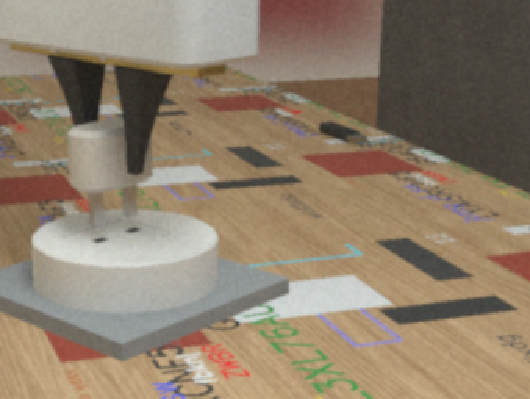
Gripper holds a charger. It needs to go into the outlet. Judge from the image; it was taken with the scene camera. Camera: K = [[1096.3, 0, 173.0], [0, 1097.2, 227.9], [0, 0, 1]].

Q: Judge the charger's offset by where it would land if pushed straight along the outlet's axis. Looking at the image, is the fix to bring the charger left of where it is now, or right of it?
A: The fix is to bring it right.
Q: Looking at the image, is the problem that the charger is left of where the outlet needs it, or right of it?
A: It's left of it.
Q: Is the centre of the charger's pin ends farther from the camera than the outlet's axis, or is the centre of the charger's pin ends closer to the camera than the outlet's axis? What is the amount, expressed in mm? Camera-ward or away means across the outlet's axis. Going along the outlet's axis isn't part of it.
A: Hard to tell from this view: somewhere between 0.0 mm and 11.0 mm farther. I'd look again from closer, or from another side.
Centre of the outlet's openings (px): [116, 235]
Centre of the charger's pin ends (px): [113, 220]
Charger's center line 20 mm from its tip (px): [112, 180]
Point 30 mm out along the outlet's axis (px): [116, 175]
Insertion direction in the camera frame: [0.00, 0.96, 0.29]
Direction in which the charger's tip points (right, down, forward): [0.03, 0.96, 0.27]
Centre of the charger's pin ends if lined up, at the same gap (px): [116, 221]
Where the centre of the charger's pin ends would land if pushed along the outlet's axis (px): [114, 234]
